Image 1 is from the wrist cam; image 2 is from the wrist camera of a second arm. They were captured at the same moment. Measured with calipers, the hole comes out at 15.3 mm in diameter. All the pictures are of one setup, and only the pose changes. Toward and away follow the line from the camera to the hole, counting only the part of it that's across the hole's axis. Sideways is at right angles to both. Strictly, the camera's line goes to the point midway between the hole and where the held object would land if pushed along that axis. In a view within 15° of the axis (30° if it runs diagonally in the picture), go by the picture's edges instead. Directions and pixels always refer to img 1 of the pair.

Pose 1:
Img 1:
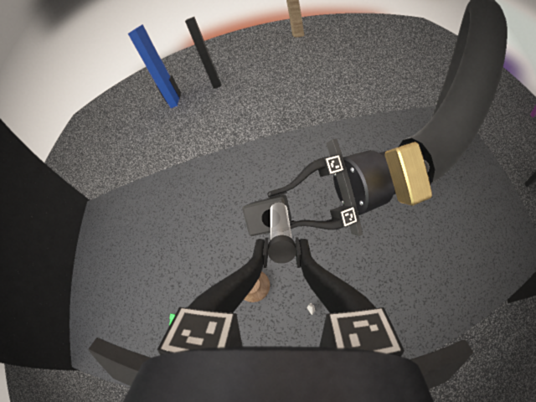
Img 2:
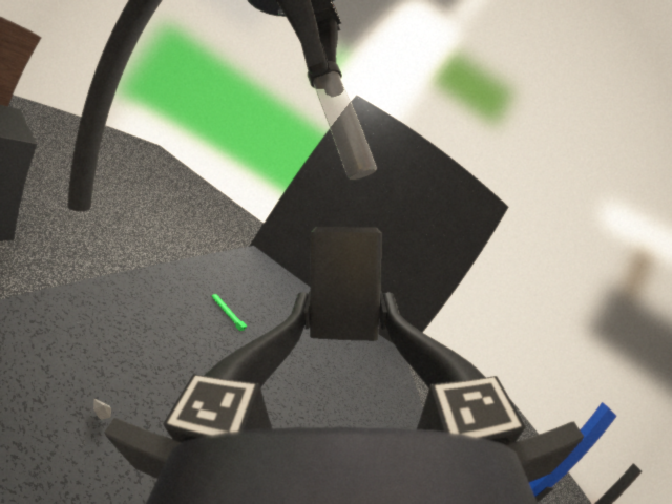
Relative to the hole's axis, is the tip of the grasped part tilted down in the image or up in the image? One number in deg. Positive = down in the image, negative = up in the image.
-18
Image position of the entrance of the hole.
(270, 218)

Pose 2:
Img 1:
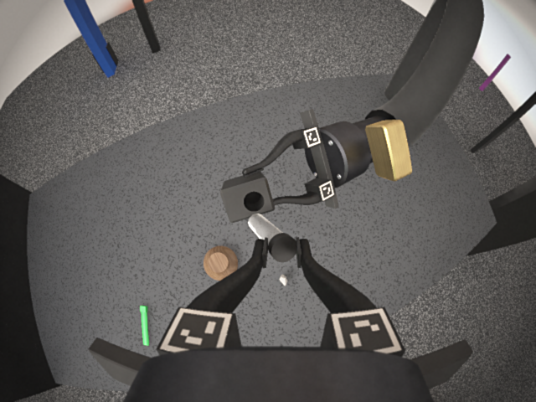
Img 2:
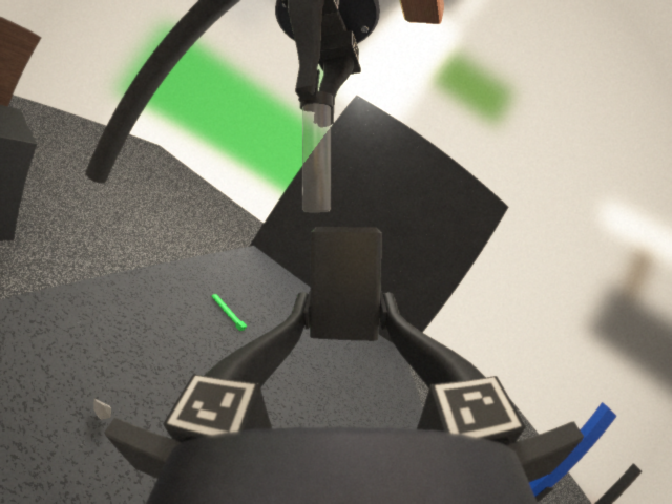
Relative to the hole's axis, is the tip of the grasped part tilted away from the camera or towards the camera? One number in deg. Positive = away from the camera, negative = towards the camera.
0
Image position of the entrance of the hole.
(253, 201)

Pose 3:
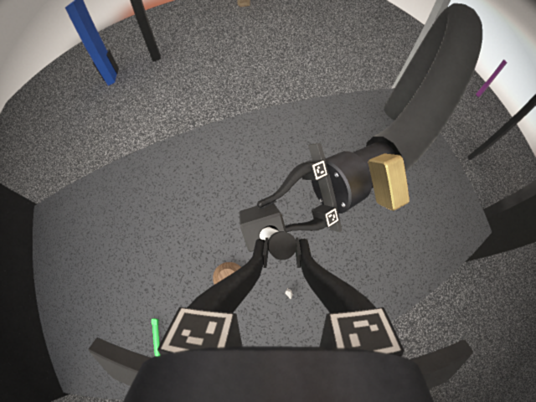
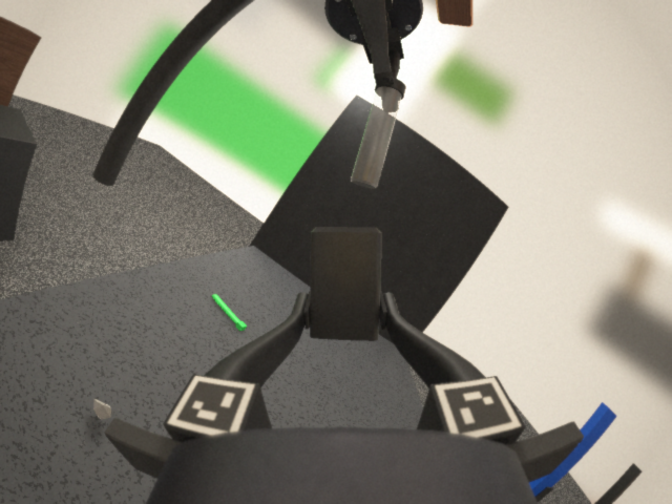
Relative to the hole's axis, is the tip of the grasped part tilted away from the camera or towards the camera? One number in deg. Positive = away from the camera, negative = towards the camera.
+15
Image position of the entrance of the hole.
(270, 233)

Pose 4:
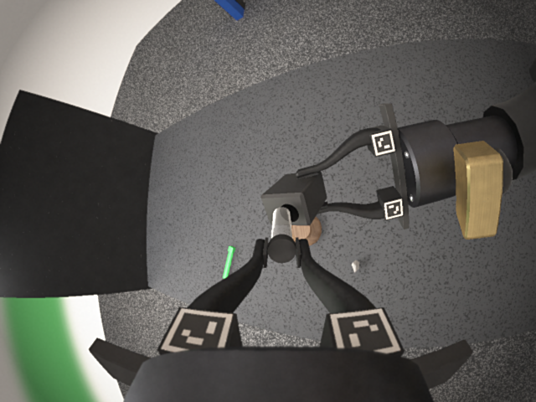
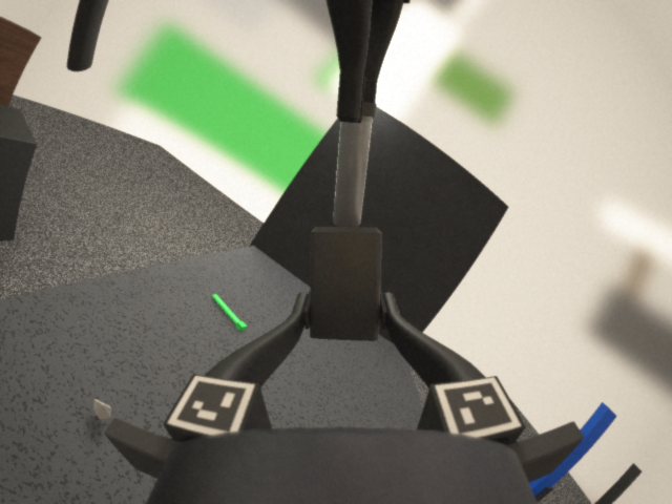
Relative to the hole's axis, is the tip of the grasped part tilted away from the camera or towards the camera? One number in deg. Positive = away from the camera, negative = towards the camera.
+27
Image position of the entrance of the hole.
(289, 213)
